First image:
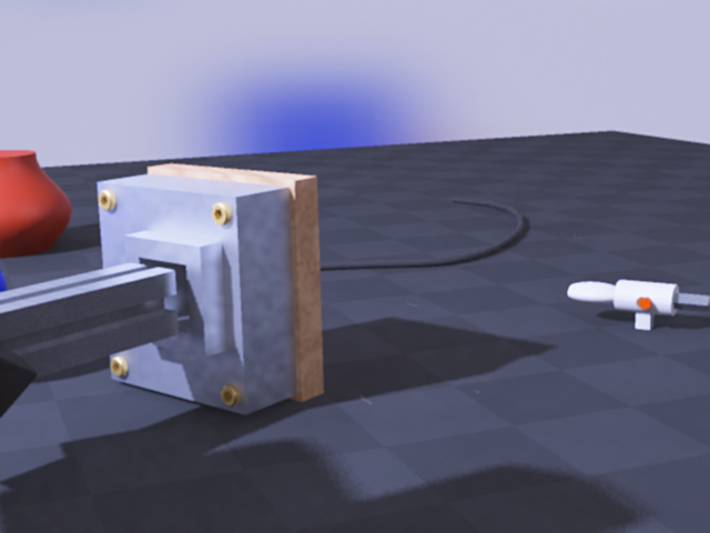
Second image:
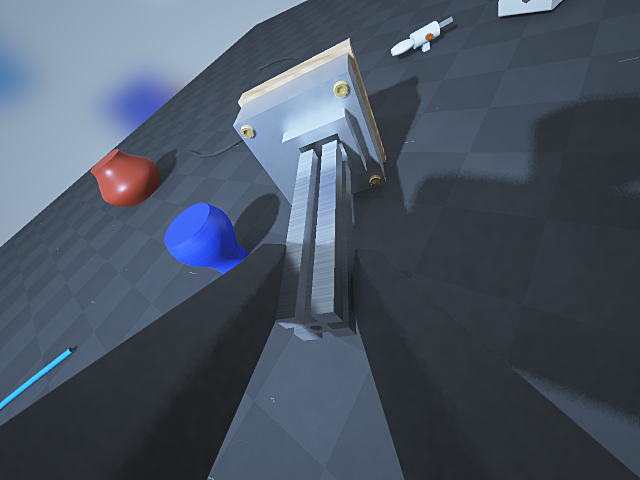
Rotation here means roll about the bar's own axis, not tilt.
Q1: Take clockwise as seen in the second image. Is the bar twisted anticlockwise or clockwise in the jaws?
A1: Anticlockwise
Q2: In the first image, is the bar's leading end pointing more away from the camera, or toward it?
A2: Away
